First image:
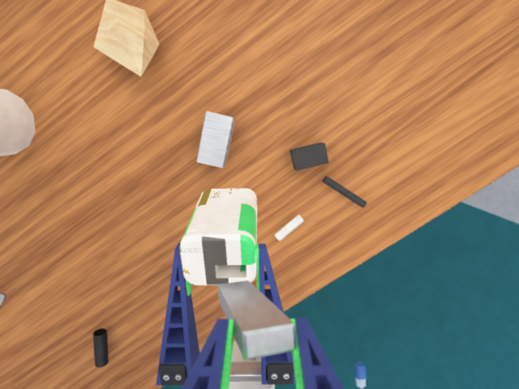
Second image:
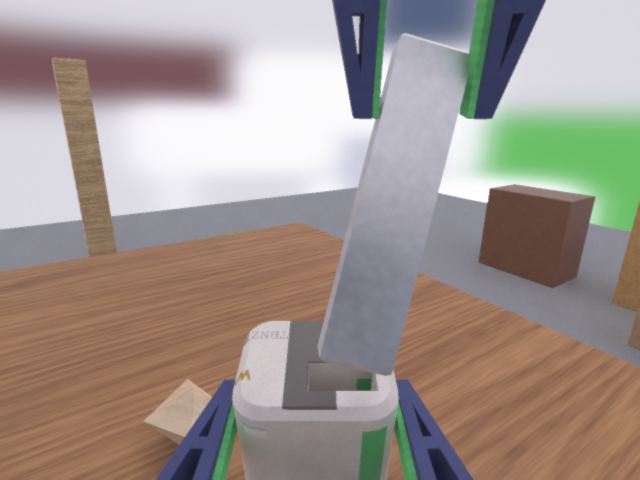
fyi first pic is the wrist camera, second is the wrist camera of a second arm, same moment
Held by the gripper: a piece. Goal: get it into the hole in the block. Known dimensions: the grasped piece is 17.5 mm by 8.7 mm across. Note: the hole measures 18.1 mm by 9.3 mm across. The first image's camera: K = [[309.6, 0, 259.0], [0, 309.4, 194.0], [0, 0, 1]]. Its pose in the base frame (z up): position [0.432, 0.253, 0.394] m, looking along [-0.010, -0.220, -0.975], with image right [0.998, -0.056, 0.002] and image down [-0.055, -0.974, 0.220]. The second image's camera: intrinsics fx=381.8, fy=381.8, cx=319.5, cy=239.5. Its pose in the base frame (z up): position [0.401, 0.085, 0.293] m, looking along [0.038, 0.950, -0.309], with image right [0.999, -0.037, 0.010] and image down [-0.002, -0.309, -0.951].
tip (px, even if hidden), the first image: (233, 289)
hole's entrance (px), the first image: (230, 271)
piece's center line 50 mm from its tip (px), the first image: (251, 315)
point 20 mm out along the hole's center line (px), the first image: (227, 296)
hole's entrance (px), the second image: (341, 375)
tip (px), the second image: (352, 363)
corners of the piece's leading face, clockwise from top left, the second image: (320, 352), (379, 366), (385, 375), (322, 361)
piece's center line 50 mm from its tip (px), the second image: (402, 164)
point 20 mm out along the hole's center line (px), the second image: (344, 317)
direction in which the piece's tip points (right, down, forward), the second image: [-0.25, 0.97, 0.01]
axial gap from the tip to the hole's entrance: 9.7 mm
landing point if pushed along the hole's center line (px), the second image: (350, 390)
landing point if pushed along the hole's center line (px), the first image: (234, 278)

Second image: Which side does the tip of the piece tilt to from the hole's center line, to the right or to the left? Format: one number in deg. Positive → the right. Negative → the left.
-11

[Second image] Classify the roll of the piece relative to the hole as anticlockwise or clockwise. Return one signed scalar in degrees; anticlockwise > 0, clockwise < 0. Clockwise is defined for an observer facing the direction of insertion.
0

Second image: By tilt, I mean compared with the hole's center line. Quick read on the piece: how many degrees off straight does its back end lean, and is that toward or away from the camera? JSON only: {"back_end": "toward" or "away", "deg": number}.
{"back_end": "away", "deg": 30}

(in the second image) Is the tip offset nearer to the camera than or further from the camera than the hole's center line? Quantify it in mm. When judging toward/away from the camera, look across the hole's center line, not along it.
nearer, 4.6 mm

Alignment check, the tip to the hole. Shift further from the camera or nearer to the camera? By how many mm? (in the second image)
further, 4.6 mm
